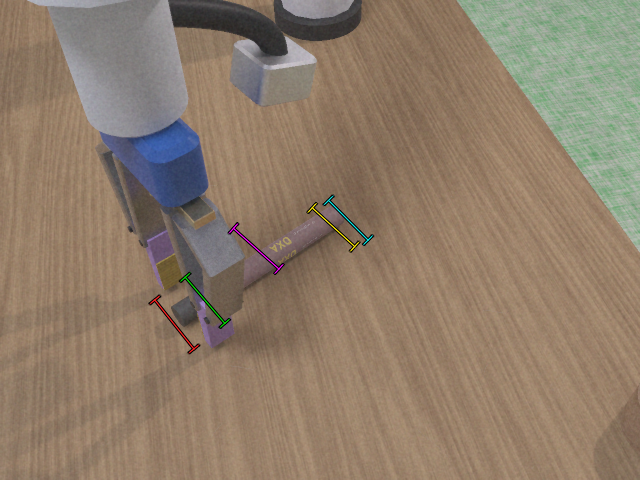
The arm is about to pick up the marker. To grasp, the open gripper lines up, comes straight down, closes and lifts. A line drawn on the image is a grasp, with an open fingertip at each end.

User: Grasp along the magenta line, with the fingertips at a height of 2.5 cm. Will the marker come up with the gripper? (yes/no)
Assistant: no
